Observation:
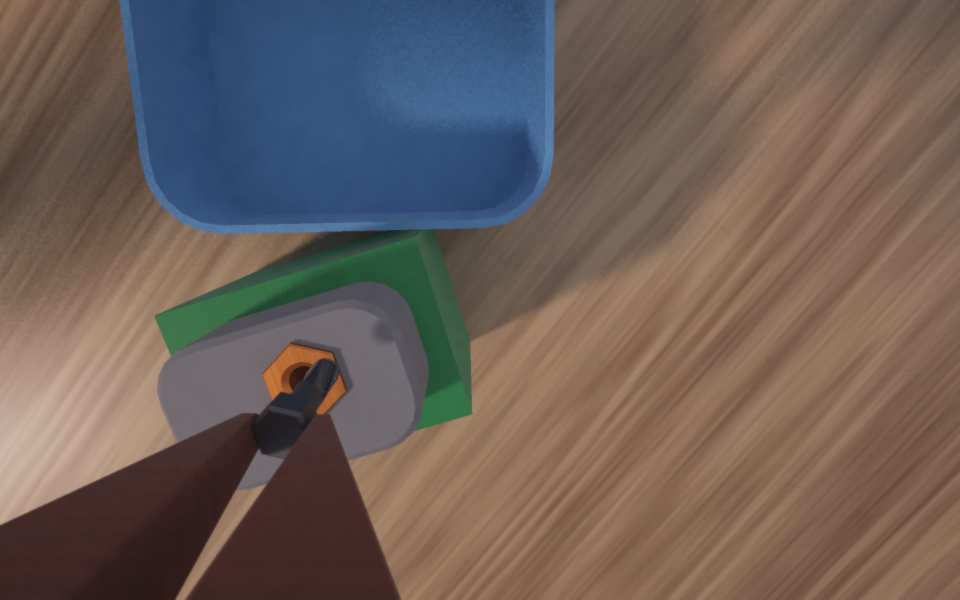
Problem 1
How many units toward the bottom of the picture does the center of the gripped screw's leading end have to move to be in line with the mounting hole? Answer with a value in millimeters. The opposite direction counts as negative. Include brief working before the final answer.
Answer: Tip at x=326, y=370, mounting hole at x=303, y=383
Gap along the axis ≈ 7.8 mm
Pushed straight in, it lands at x=334, y=359
Its miss has a component of 24.1 px toward the top of the picture
Scale that way ≈ 4.24 px/mm
Offset = 24.1 / 4.24 = 5.7 mm
=> 5.7

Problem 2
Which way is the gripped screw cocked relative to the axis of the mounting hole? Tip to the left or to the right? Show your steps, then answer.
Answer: Tip at x=326, y=370
20 mm back along its center line: x=294, y=414
If it were straight, that would be at x=299, y=406
The difference has a component of 5.3 px to the left
At about 5.66 px/mm, that's 5.3 / 5.66 = 0.9 mm
Its back end leans asin(0.9 / 20) = 3° that way, so its tip points to the right
=> right

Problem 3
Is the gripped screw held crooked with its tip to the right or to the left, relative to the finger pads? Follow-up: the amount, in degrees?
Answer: right, 2 degrees

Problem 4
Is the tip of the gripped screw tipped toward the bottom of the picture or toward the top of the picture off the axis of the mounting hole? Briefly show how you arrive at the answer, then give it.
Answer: Tip at x=326, y=370
20 mm back along its center line: x=294, y=414
If it were straight, that would be at x=299, y=406
The difference has a component of 7.7 px toward the bottom of the picture
At about 5.31 px/mm, that's 7.7 / 5.31 = 1.5 mm
Its back end leans asin(1.5 / 20) = 4° that way, so its tip points toward the top of the picture
=> up
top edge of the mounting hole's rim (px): x=302, y=368
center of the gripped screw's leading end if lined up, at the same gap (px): x=293, y=396
